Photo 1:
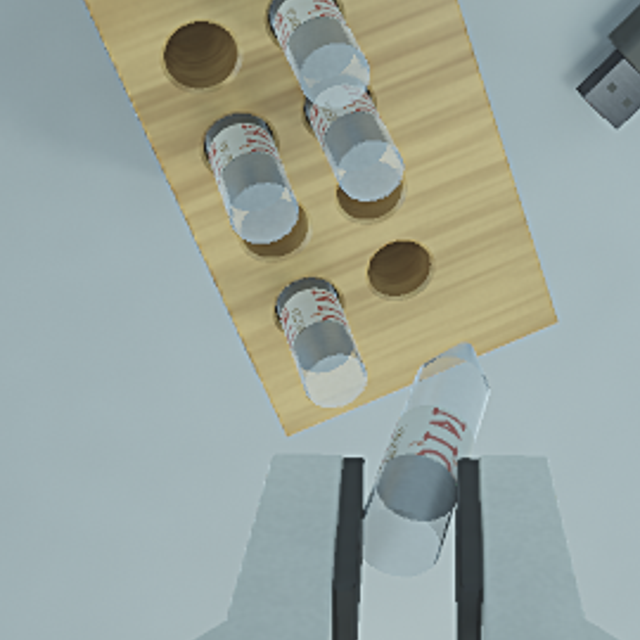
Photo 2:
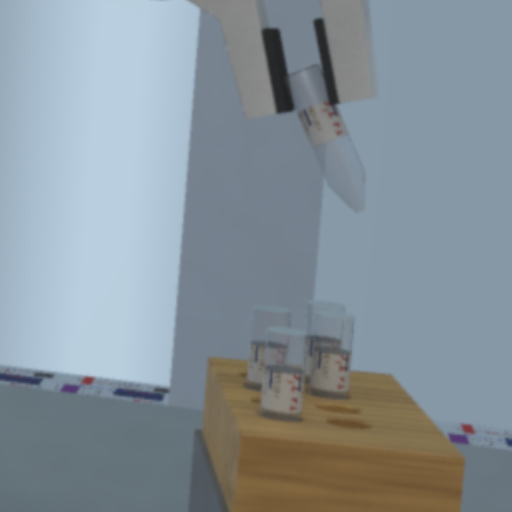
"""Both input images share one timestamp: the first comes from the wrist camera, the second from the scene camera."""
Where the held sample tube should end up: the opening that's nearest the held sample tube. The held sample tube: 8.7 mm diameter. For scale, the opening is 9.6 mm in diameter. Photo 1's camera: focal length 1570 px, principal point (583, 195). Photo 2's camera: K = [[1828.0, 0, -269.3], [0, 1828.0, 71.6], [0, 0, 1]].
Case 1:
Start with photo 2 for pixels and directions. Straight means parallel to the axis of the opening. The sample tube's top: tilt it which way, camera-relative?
Toward the camera.
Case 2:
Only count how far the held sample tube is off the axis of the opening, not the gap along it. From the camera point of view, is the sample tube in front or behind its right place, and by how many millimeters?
Behind, 2 mm
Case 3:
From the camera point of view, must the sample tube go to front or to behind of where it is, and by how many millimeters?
To front, 2 mm
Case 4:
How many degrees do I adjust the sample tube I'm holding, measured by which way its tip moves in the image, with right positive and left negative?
-27°
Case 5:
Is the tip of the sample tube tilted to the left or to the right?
The tip is tilted to the right.
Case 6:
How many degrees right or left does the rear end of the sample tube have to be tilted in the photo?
27° right.
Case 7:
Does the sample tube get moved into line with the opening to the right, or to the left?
left
